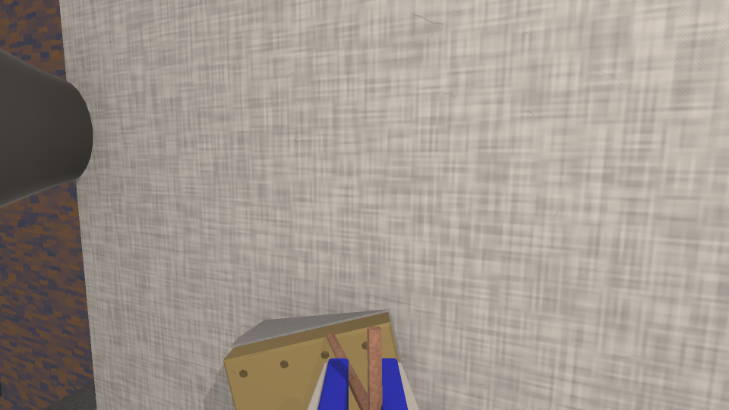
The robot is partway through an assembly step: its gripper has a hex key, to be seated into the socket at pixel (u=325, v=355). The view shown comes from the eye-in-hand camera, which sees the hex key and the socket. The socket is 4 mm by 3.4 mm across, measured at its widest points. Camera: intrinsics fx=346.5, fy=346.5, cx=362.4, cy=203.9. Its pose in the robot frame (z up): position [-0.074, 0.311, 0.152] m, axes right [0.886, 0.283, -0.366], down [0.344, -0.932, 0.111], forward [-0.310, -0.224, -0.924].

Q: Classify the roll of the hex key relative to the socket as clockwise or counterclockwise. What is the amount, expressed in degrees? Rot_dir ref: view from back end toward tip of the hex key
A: Hard to tell from this view: probably between 26° clockwise and 2° counterclockwise. A closer look or another angle would help.
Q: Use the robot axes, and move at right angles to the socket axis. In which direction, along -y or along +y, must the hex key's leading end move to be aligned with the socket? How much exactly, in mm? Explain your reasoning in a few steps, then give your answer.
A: Move right ≈ -0.5 mm, along [0.94, 0.07, -0.34]
Move farther from the camera ≈ 9.2 mm, along [0.14, -0.98, 0.16]
y: -0.5 × 0.07 + 9.2 × -0.98 = -9.1 mm
=> -y, 9.1 mm
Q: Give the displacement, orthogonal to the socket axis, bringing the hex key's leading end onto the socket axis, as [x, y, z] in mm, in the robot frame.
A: [0.8, -9.1, 1.7]
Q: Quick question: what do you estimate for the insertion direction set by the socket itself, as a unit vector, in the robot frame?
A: [-0.32, -0.20, -0.92]
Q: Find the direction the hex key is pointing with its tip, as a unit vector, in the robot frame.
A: [-0.51, -0.33, -0.79]
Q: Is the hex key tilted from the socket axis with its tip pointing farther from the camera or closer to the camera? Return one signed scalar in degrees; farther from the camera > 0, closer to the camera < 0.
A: 7
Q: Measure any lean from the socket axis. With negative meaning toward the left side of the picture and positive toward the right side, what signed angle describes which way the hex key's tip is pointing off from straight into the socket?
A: -13°
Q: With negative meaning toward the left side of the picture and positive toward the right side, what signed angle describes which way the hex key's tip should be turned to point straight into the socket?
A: +13°
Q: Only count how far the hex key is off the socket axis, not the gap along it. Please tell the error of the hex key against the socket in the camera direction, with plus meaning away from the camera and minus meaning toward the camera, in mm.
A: -9.2 mm
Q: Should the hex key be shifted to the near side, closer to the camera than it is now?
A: No
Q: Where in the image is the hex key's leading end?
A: (330, 336)
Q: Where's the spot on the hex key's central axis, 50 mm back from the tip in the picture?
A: (358, 391)
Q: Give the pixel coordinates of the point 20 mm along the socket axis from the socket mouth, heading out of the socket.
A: (319, 379)
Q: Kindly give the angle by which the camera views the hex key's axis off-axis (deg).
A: 21°
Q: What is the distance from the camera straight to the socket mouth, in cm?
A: 16.6 cm
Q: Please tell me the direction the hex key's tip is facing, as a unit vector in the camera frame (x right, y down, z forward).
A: [-0.26, 0.04, 0.97]
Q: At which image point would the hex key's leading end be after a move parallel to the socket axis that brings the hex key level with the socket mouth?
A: (330, 334)
